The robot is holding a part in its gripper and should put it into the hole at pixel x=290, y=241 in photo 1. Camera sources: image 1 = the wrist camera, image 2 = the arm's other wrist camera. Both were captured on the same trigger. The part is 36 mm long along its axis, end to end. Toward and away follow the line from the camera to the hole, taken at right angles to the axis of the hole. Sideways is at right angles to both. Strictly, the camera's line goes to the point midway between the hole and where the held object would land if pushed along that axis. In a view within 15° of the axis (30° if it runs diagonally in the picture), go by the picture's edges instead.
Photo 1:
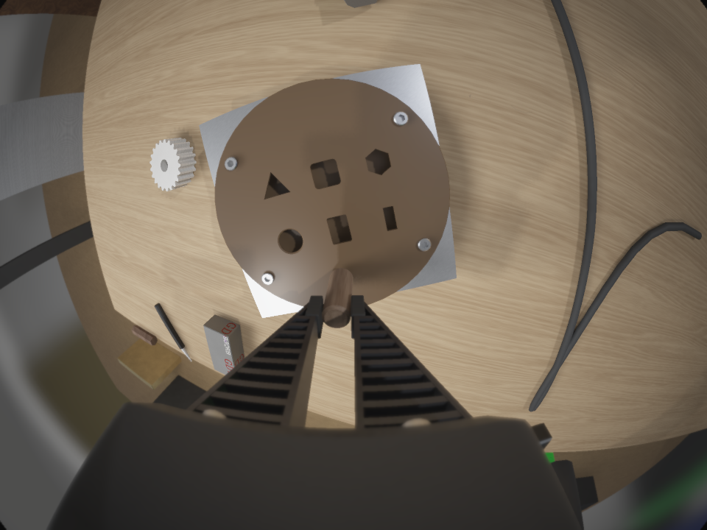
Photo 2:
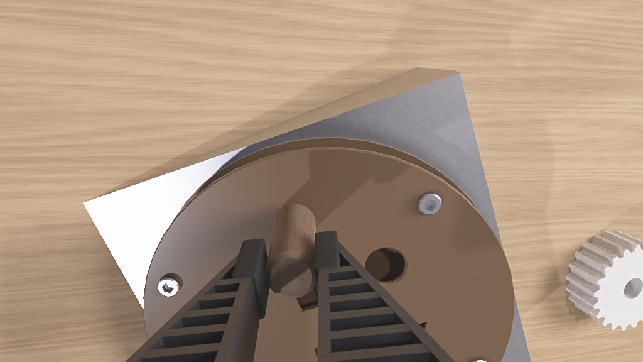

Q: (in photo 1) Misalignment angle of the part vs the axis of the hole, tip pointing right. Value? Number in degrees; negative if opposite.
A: 0
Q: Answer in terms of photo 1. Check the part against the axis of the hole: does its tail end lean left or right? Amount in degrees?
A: 0°
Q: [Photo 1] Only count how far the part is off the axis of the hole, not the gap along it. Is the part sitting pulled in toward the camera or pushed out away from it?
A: Pushed out away from the camera, 8.8 mm.
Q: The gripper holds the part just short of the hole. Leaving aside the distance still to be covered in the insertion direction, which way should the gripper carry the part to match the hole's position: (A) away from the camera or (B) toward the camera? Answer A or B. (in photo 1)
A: B
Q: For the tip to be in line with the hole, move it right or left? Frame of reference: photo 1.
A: Left
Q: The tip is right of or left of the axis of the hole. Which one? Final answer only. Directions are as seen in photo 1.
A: Right
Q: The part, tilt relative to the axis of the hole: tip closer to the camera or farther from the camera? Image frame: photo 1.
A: Closer
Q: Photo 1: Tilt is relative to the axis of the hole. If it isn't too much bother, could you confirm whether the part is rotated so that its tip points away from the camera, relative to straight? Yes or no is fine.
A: No
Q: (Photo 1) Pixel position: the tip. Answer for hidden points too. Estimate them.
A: (341, 277)
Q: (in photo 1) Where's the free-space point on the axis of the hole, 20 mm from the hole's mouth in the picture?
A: (281, 254)
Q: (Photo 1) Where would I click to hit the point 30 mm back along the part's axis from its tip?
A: (336, 310)
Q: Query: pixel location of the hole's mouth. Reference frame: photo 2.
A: (385, 266)
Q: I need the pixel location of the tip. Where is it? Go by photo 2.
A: (295, 221)
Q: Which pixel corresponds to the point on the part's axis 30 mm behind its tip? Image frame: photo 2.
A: (292, 266)
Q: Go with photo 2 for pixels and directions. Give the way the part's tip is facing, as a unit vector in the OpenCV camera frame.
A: [-0.03, -0.27, 0.96]
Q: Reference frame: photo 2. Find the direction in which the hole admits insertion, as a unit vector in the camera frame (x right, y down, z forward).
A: [0.00, -0.35, 0.94]
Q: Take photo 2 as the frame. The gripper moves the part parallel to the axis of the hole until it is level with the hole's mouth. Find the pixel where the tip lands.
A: (295, 219)
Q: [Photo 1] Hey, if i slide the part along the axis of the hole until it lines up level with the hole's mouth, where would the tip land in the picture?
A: (341, 276)
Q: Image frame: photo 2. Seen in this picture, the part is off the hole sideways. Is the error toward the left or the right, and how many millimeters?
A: Toward the left, 26.2 mm
